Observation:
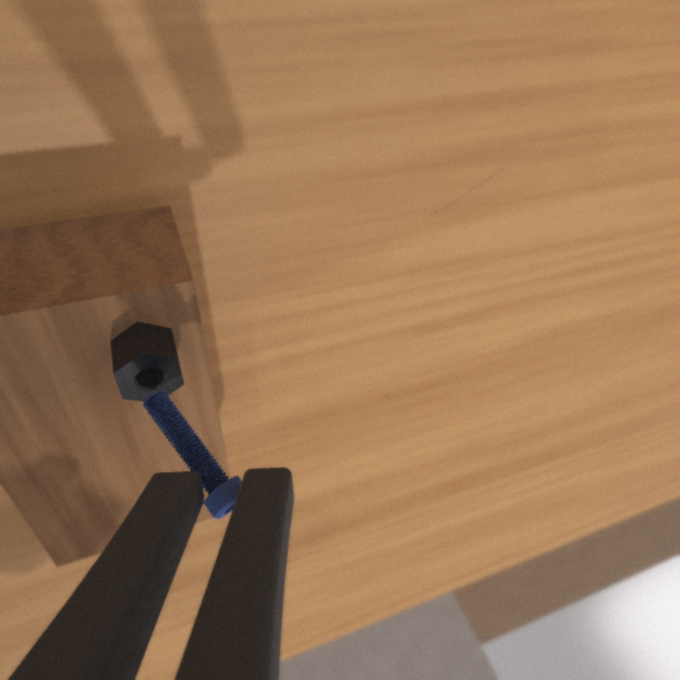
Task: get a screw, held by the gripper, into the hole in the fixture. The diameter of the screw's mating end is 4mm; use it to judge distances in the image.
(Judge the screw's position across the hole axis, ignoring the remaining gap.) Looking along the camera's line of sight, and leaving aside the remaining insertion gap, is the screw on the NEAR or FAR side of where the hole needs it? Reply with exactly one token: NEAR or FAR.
FAR
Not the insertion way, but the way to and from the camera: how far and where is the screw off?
1 mm too far from the camera
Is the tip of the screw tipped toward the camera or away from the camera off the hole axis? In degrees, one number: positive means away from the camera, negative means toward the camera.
-21
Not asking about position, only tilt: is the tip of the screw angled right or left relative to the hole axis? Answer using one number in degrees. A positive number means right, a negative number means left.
-23
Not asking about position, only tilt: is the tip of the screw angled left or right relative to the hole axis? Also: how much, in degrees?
Left, 23°
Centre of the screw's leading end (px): (153, 398)
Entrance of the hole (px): (150, 379)
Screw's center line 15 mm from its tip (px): (209, 473)
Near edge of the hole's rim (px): (148, 369)
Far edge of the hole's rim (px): (151, 388)
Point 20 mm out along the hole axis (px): (166, 478)
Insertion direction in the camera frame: [-0.36, -0.61, 0.70]
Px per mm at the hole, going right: 6.6
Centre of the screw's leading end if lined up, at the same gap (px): (152, 394)
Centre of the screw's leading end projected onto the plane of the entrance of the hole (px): (151, 382)
